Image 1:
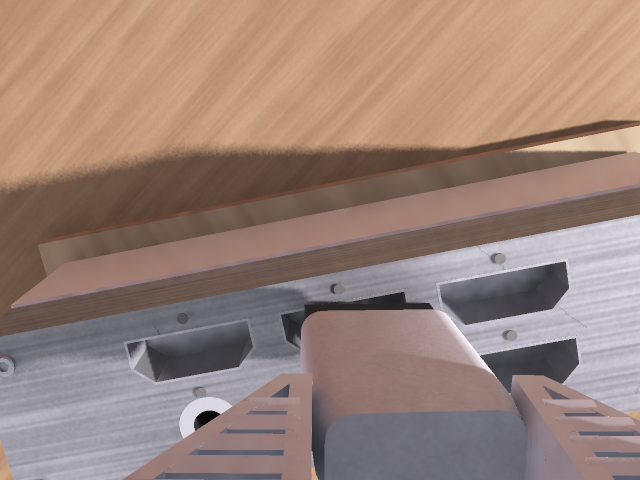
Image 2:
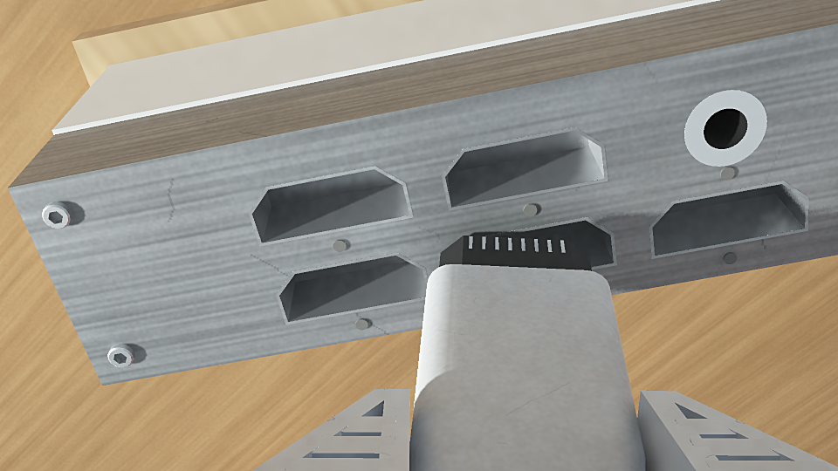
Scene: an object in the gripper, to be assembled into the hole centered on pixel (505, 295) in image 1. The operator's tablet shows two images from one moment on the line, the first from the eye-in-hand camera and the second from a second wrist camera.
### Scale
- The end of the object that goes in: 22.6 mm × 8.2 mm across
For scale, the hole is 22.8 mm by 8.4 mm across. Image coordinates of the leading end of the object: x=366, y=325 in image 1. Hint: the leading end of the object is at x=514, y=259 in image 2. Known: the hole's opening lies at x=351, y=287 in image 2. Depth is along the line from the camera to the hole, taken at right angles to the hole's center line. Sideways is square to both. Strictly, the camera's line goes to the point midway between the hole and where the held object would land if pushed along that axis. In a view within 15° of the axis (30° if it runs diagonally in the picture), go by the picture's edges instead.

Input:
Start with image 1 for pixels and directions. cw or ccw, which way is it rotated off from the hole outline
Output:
cw
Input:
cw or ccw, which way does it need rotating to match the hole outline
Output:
ccw
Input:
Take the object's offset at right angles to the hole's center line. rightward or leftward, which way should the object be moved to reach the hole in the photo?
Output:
rightward
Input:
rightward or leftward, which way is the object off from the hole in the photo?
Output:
leftward
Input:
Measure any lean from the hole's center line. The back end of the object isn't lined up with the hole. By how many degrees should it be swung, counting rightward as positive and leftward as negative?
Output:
-5.4°
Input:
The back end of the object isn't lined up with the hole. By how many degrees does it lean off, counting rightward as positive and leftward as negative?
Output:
+5.4°
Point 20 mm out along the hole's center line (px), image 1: x=533, y=334
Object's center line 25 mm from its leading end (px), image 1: x=389, y=378
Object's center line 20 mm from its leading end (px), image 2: x=518, y=340
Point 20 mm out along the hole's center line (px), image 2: x=345, y=366
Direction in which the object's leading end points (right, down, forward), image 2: [0.07, -0.51, 0.86]
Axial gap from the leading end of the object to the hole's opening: 1.3 mm
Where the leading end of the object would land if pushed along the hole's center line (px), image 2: x=513, y=255
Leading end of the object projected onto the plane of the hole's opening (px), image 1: x=366, y=322
